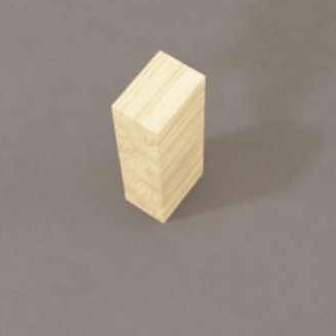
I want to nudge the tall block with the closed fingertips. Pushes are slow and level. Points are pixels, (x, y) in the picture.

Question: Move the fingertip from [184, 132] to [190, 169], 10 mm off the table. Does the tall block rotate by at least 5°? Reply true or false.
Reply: true
